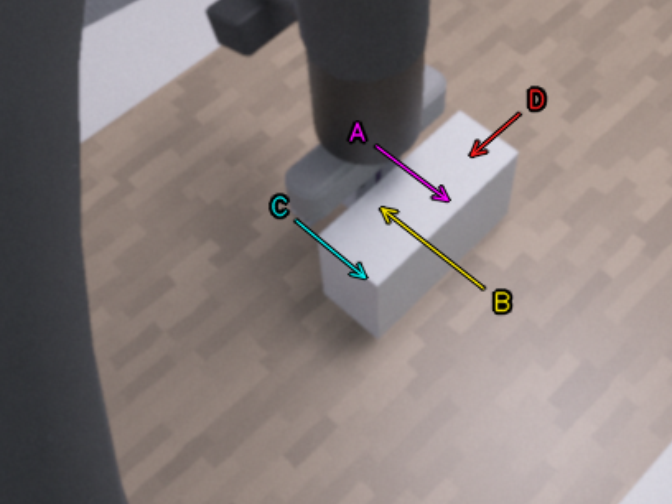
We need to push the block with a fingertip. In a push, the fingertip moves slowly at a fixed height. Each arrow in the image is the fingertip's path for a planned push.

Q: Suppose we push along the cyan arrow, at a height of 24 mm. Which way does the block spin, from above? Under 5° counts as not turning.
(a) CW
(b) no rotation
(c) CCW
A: c
